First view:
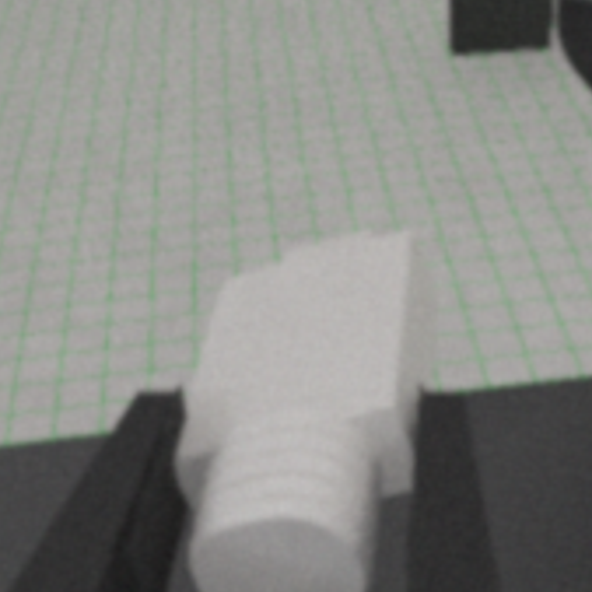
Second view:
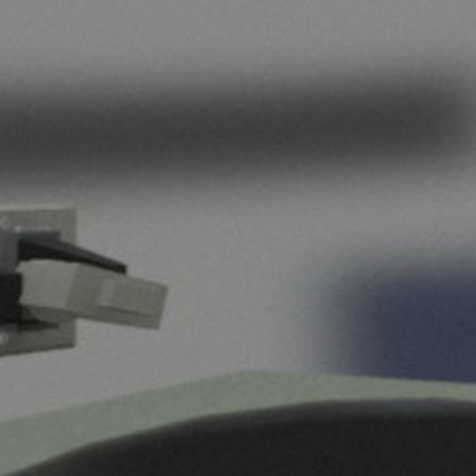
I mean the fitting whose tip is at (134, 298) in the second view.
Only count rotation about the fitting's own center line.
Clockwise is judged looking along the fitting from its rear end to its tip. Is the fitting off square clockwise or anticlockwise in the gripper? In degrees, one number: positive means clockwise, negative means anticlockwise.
-17
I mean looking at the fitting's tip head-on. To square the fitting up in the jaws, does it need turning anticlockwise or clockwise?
anticlockwise
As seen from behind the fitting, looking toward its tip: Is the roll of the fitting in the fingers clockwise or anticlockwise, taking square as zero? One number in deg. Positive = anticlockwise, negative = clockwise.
17
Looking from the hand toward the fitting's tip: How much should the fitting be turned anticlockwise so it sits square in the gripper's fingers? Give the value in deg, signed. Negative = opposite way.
-17
